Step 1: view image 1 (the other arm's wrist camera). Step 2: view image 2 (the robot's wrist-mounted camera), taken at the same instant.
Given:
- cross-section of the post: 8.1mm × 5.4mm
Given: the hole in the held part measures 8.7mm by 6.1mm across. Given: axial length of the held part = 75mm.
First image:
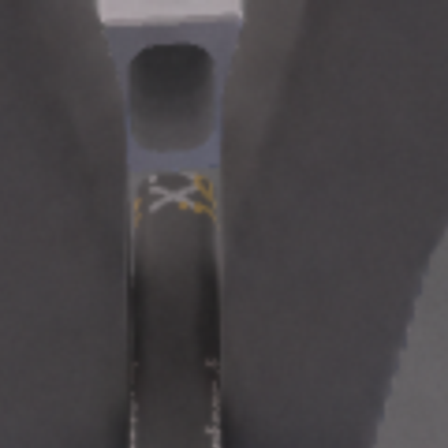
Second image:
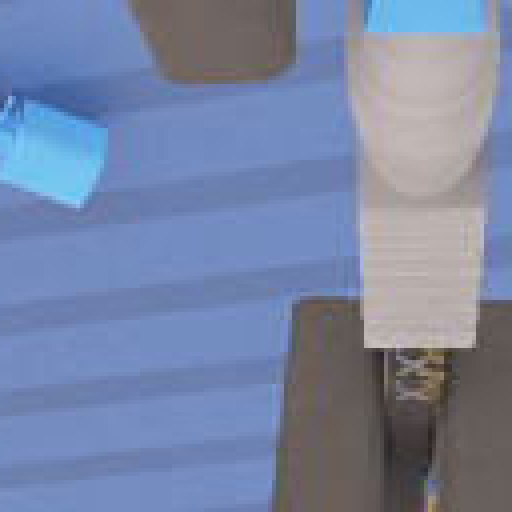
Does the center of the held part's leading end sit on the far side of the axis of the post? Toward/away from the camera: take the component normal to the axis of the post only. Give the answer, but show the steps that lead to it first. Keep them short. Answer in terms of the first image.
The first image: leading end at x=172, y=99, post at x=176, y=226
The second image: leading end at x=418, y=288, post at x=415, y=345
Let g be the gap along the axis, d the offset away from the first image's camera, and s the offset to the right in the first image
s ≈ -0.3 mm
In the first image it looks 8.1 mm out along the axis: 0.62 g - 0.78 d = 8.1
In the second image it looks 5.1 mm out along the axis: 0.54 g + 0.84 d + 0.09 s = 5.1
Solving: g = 11.5 mm, d = -1.3 mm
So: No
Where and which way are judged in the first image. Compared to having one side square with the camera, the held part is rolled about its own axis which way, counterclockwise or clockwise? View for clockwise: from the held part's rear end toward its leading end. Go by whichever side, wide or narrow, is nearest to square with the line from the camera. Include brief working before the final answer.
Across its leading end, its midline runs from x=103, y=103 to x=240, y=96
Square to the camera, that would run from x=103, y=105 to x=240, y=93
So it's rolled about 3° counterclockwise
So: Counterclockwise
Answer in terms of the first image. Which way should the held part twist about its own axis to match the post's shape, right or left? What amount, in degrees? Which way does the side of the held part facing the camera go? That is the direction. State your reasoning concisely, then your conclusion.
Across its leading end, its midline runs from x=103, y=103 to x=240, y=96
Matched to the post, that would run from x=103, y=103 to x=240, y=96
So it's rolled about 0°
So: 0°
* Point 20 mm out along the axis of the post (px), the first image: x=176, y=41
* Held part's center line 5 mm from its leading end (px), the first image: x=168, y=50
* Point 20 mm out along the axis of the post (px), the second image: x=427, y=218
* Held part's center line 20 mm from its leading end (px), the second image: x=420, y=159
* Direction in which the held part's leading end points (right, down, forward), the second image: [0.01, 0.41, 0.91]
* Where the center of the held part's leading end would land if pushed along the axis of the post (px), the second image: x=412, y=356
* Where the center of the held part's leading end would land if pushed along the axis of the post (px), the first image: x=171, y=209
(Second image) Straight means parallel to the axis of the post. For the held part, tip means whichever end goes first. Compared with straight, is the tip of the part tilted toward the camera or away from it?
The tip is tilted 5° away from the camera.
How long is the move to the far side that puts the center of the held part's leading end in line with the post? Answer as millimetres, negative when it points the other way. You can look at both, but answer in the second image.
1.3
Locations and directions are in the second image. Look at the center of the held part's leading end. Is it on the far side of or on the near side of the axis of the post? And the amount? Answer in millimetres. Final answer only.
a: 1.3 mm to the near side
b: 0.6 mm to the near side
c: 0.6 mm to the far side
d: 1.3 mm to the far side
a
